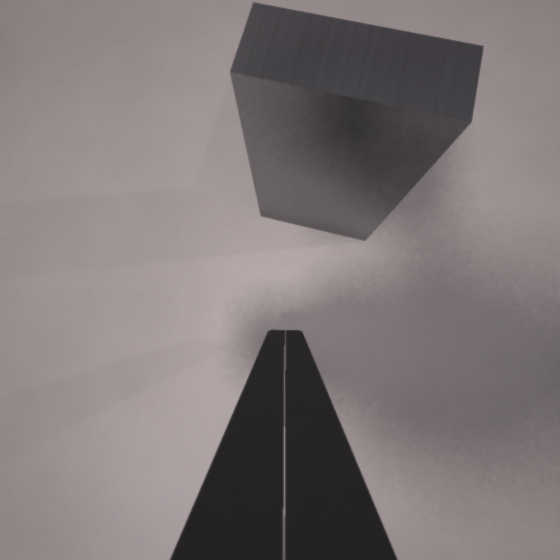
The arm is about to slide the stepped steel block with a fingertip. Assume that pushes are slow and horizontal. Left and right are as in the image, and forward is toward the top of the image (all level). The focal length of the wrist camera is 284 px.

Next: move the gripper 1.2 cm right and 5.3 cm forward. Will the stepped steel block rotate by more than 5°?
No.

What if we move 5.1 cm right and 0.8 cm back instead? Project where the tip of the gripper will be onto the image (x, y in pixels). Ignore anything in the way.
(434, 357)

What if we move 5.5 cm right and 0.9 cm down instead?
(430, 333)

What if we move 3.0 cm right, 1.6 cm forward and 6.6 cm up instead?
(512, 214)

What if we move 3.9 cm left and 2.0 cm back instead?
(170, 392)

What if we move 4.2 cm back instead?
(285, 465)

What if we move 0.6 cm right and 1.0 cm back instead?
(302, 364)
